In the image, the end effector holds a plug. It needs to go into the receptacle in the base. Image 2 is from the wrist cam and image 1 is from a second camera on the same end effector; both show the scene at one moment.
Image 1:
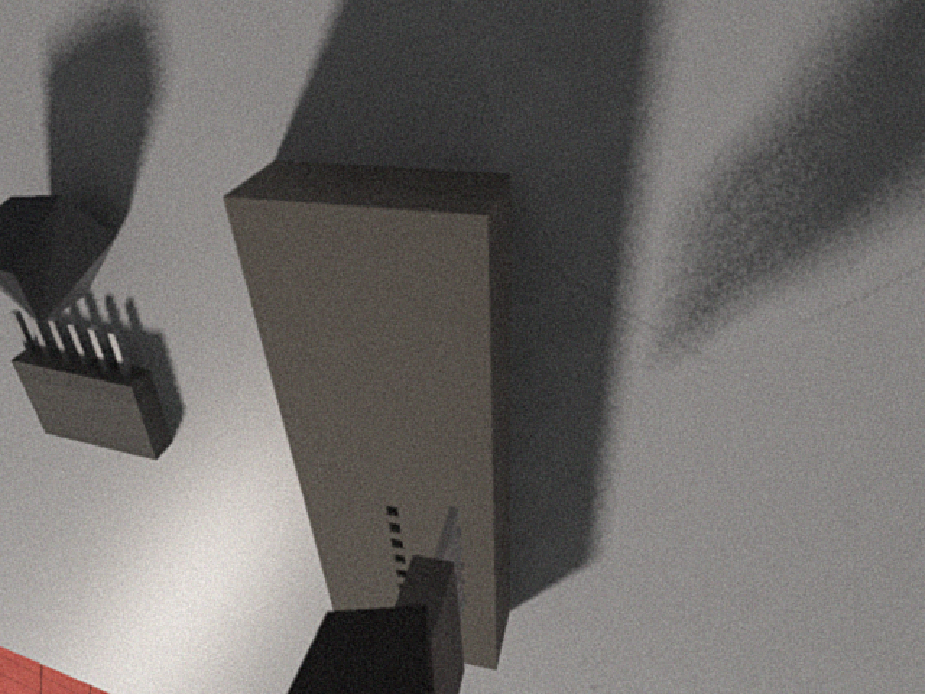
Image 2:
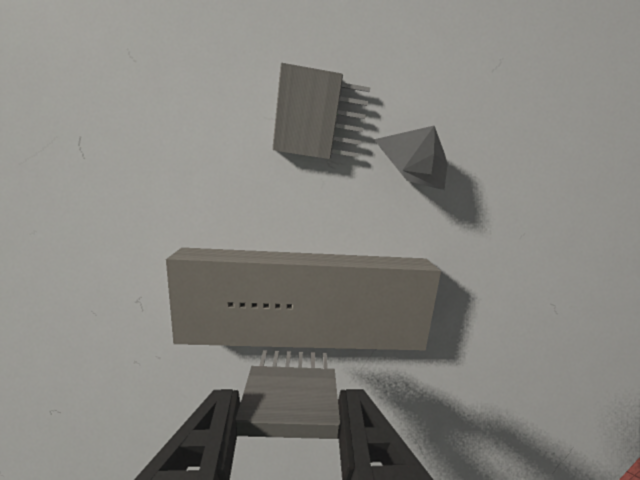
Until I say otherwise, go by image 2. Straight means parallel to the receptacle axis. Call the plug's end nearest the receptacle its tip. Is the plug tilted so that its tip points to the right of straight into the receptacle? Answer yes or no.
yes
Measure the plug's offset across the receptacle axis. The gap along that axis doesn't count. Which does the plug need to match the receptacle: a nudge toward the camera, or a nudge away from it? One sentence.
It needs a nudge toward the camera.
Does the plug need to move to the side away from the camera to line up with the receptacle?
No
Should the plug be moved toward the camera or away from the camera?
toward the camera
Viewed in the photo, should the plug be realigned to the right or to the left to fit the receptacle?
Left
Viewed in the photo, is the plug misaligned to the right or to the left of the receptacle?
Right
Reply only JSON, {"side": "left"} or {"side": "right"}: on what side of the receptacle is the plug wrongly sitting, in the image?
{"side": "right"}
